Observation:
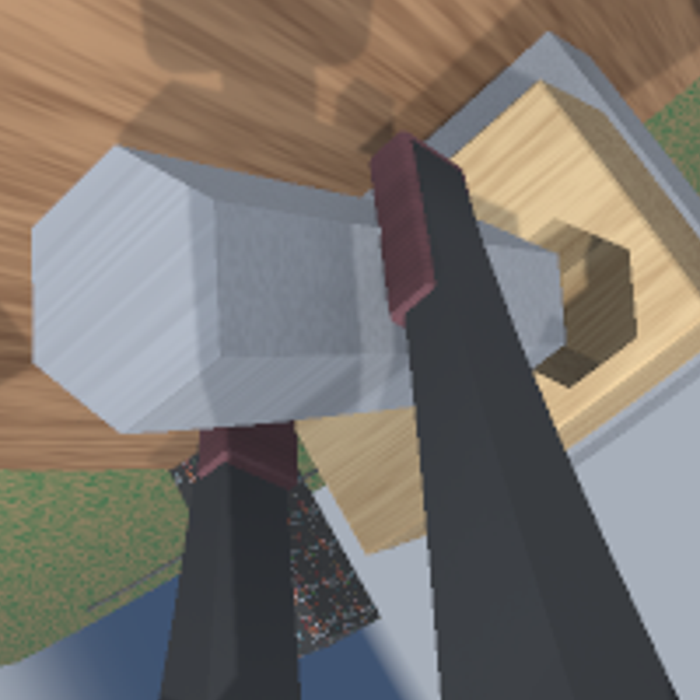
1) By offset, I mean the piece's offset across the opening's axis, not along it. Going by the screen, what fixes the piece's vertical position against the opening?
Bring it higher
